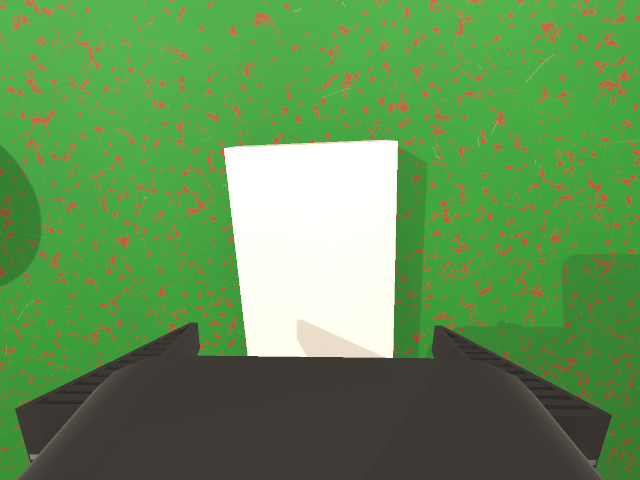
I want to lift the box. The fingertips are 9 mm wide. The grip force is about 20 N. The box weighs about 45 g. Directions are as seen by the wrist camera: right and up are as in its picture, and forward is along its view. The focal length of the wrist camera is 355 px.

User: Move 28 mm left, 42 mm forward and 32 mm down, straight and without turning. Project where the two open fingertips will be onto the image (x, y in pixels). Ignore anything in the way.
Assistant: (166, 384) and (334, 386)

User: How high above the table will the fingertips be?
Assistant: 32 mm

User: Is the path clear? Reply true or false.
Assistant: true
